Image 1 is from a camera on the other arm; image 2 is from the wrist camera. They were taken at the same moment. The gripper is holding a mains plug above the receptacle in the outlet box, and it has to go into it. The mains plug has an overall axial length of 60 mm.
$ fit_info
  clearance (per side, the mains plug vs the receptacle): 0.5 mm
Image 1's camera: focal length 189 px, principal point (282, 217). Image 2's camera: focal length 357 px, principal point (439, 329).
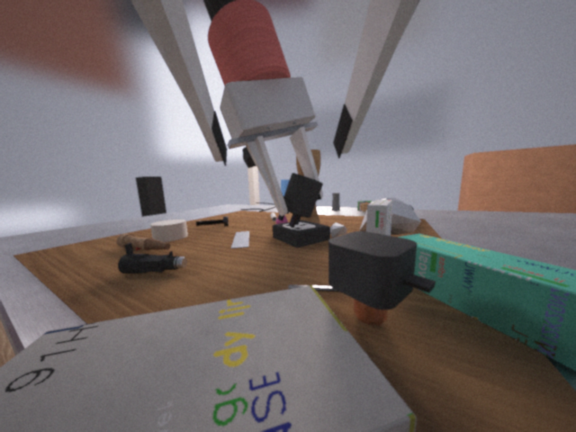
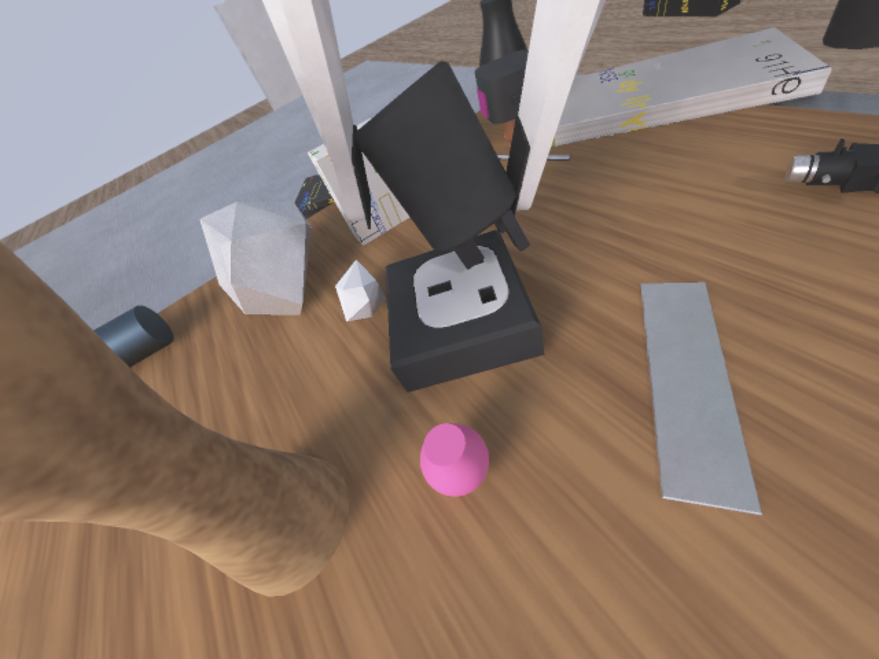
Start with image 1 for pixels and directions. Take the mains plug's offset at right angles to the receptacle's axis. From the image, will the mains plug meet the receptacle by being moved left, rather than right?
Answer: No

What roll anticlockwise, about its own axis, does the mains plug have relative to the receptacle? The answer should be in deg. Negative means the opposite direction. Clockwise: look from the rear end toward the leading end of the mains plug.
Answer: 8.1
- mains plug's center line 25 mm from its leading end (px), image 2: (457, 196)
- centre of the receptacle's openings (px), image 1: (298, 225)
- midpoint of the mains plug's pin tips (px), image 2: (491, 251)
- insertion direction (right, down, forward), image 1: [0.04, 0.98, 0.17]

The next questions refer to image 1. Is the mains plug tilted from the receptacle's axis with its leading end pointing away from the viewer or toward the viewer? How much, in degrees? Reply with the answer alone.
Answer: 1.2 degrees away
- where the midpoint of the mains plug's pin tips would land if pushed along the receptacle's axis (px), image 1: (290, 228)
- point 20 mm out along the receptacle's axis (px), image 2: (444, 242)
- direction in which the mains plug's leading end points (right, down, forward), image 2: [0.56, 0.66, 0.50]
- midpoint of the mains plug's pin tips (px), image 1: (290, 223)
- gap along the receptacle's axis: 5 mm

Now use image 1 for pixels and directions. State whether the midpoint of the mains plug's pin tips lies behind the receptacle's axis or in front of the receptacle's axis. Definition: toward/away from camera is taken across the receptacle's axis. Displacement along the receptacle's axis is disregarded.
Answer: in front
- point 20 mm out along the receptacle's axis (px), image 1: (298, 210)
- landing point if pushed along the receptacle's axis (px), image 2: (494, 262)
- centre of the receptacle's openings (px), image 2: (457, 282)

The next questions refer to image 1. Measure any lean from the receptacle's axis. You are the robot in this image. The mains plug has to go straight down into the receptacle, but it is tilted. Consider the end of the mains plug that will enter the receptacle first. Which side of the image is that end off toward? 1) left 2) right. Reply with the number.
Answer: 1
